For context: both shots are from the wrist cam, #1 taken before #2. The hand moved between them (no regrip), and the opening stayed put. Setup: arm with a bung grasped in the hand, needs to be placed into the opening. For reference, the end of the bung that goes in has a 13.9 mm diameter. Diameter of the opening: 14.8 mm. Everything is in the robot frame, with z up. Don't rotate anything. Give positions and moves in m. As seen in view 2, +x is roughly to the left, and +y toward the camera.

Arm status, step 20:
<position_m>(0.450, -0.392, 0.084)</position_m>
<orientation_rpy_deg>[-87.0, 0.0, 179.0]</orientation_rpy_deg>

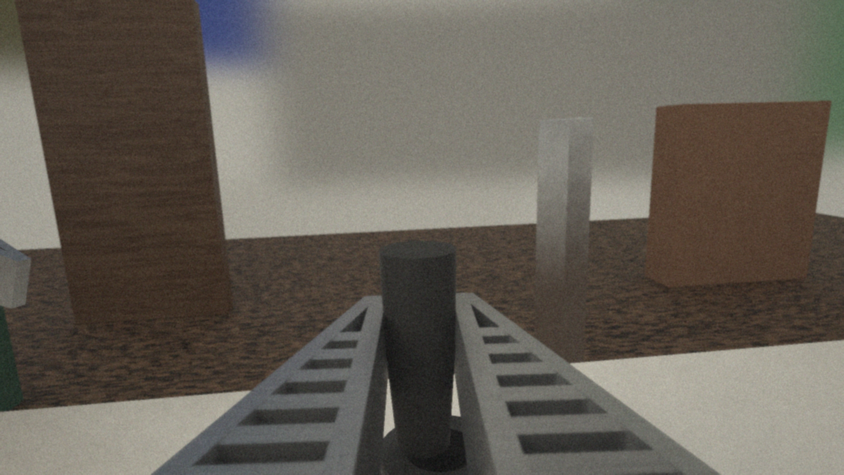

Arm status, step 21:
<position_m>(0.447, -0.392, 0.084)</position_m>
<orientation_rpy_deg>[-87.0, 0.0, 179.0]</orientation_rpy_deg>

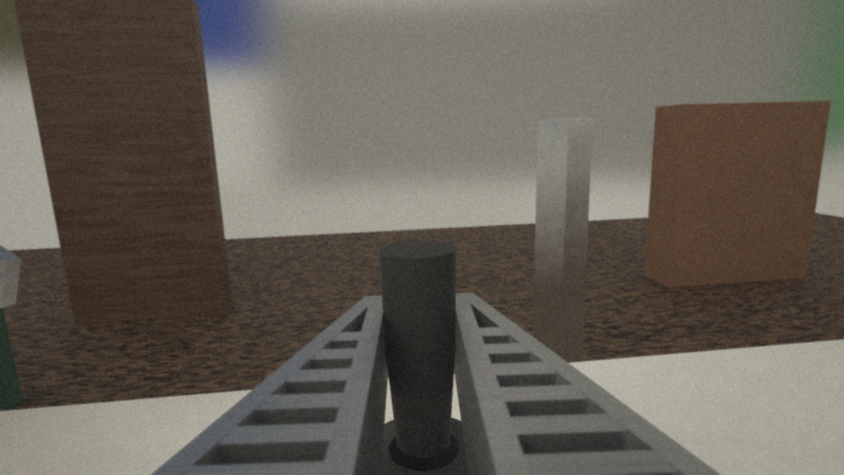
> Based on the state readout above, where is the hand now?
(0.447, -0.392, 0.084)
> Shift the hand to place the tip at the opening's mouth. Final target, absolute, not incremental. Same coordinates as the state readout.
(0.447, -0.392, 0.082)
